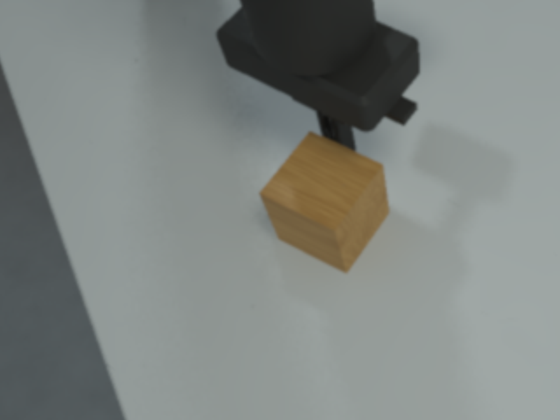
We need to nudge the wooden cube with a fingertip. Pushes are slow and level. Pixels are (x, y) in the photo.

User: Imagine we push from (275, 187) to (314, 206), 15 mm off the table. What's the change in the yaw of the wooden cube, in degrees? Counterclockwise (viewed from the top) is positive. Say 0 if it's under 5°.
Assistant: 0
